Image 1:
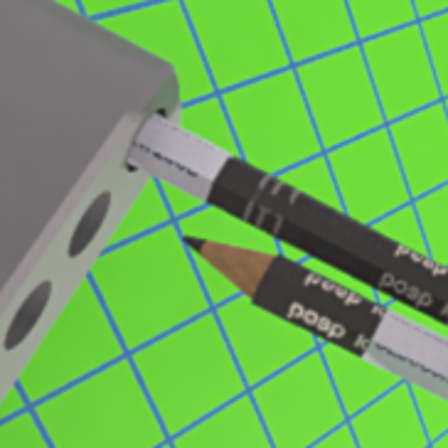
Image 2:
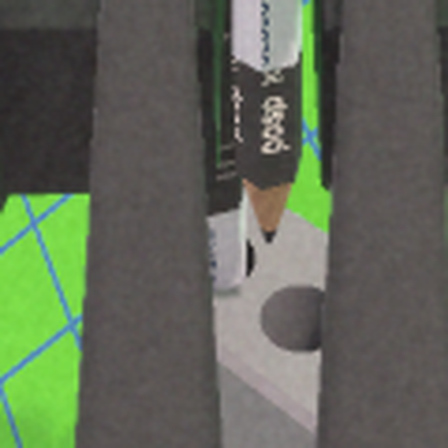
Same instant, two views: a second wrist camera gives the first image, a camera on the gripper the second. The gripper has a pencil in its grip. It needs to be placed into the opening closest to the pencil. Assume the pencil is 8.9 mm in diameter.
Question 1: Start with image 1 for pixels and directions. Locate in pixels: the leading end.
[183, 237]

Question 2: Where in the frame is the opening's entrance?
[90, 224]

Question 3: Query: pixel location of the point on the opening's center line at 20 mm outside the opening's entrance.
[220, 289]

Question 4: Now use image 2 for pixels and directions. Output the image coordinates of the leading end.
[268, 241]

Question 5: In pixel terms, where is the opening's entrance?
[301, 318]

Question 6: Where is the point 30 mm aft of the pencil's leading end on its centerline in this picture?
[268, 53]

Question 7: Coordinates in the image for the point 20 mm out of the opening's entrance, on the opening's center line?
[303, 200]

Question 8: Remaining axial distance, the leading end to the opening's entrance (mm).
12 mm

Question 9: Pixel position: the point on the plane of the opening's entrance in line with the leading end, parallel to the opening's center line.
[268, 311]

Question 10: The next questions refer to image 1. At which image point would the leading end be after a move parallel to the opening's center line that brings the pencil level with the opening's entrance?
[103, 197]

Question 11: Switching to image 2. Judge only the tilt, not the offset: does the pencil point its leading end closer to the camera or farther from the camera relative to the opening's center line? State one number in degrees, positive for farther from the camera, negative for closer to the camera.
0

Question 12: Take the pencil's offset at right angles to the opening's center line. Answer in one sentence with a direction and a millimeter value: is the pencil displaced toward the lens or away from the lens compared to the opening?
It is displaced 1 mm away from the lens.

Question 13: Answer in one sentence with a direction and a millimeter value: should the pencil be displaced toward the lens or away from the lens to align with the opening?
It should be displaced 1 mm toward the lens.

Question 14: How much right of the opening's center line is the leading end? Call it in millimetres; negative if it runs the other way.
-4

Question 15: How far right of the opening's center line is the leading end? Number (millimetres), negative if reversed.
-4

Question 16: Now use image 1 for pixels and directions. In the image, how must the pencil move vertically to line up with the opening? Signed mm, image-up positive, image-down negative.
-4 mm

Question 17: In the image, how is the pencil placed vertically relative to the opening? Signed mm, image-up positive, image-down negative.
+4 mm
